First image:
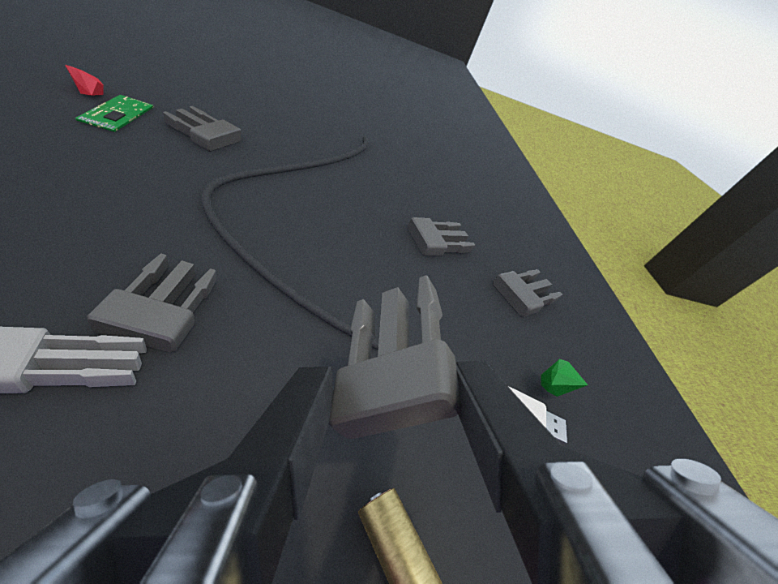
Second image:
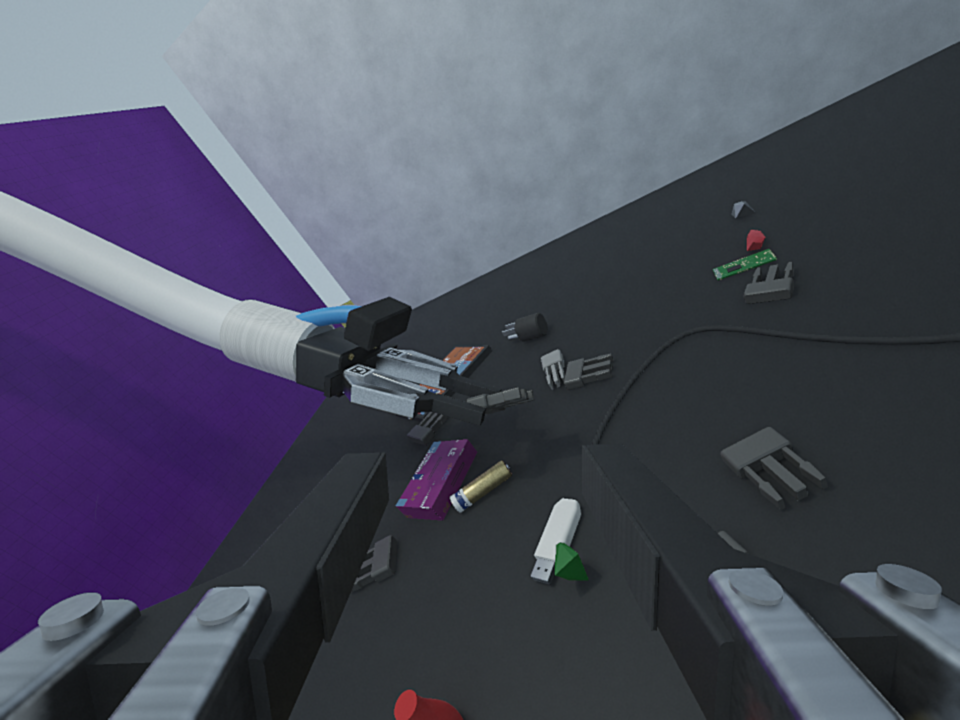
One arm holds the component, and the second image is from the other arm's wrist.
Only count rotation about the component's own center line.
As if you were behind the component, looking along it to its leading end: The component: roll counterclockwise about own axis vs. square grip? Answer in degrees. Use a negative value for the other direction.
27
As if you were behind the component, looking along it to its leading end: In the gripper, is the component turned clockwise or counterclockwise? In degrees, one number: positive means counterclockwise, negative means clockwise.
27
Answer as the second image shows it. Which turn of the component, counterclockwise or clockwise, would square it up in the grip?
Counterclockwise
